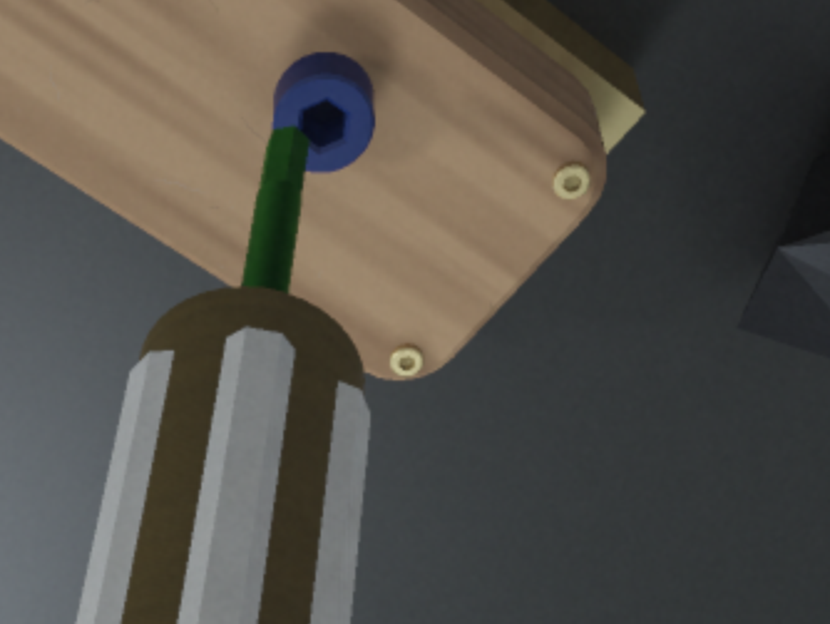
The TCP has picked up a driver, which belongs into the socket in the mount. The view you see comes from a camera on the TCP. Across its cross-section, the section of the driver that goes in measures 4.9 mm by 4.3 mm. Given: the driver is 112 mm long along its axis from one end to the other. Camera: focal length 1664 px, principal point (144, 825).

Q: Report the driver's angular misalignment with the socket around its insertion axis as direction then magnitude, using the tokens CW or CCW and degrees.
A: CW 11
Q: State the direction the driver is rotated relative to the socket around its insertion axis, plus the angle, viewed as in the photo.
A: clockwise, 11°
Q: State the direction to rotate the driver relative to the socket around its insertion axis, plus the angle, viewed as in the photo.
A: counterclockwise, 11°
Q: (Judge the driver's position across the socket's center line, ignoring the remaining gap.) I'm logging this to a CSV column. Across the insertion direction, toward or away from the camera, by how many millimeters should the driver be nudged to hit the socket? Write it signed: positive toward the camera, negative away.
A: -1.9
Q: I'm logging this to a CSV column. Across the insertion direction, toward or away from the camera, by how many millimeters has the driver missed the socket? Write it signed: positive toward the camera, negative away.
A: 1.9
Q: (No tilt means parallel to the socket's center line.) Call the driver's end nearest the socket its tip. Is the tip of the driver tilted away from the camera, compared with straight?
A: No
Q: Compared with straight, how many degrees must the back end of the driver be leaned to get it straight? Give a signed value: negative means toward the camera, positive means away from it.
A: -8°
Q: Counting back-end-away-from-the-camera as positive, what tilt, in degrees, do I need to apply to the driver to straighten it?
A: -8 degrees
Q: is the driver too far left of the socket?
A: yes
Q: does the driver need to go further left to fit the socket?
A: no
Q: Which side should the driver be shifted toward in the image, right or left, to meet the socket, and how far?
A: Right, 3.9 mm
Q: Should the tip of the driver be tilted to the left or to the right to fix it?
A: The tip should be tilted to the left.
